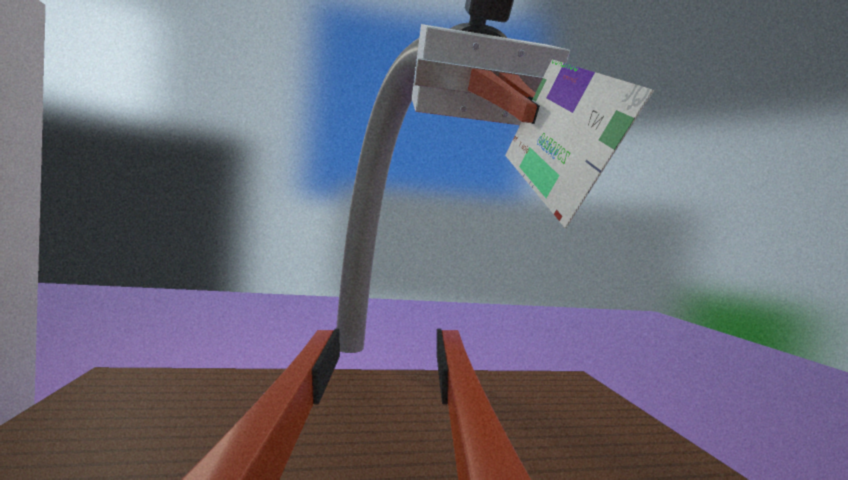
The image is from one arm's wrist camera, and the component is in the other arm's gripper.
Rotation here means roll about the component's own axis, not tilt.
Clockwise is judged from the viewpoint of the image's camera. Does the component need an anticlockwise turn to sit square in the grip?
Yes

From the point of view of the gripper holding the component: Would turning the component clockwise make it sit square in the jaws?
Yes
